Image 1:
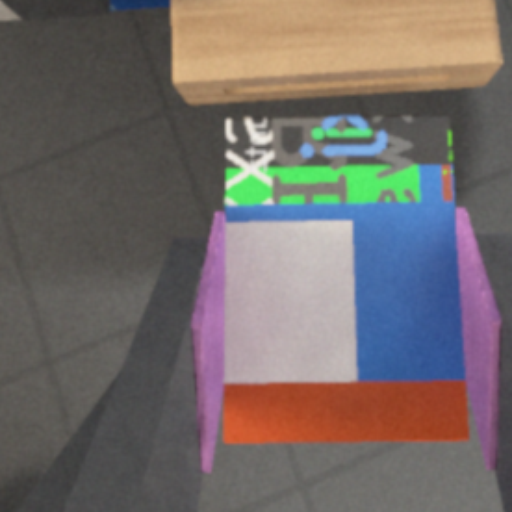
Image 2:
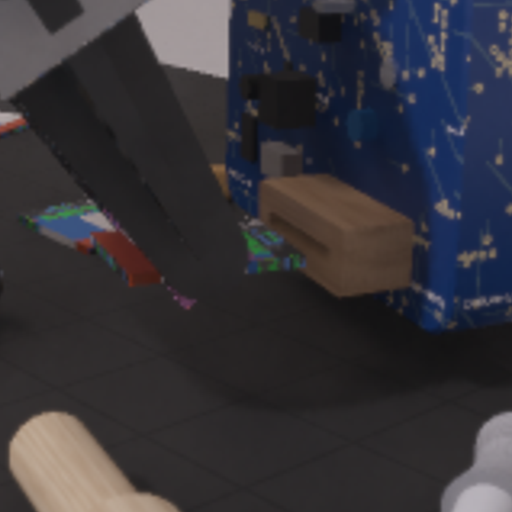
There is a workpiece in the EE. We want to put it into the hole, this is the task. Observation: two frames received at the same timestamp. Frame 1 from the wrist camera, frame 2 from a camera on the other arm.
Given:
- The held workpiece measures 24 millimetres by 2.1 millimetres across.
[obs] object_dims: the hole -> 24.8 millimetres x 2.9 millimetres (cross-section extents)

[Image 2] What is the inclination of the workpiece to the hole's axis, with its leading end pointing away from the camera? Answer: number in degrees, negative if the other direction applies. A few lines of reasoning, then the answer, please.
If it were straight, the workpiece would be seen about 66° from end-on
It's seen about 68° from end-on
Its tail end leans 68 - 66 = 2° away from the camera, so its leading end points toward the camera
Answer: -2

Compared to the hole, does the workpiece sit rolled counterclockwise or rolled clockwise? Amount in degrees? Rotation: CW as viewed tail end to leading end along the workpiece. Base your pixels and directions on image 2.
0 deg
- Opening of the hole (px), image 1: (337, 84)
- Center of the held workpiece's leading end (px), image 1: (337, 117)
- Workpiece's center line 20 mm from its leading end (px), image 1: (342, 311)
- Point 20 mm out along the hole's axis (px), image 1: (350, 275)
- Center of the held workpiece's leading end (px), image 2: (279, 240)
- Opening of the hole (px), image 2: (298, 235)
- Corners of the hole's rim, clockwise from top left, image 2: (269, 209), (329, 248), (329, 264), (269, 224)
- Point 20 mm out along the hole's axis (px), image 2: (195, 247)
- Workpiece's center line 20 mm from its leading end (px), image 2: (174, 251)
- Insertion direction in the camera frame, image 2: [0.88, -0.10, 0.47]
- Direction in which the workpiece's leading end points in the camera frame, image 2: [0.90, -0.09, 0.43]
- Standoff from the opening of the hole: 3.6 mm
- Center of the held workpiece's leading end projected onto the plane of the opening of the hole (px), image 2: (297, 238)
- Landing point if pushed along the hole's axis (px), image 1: (335, 85)
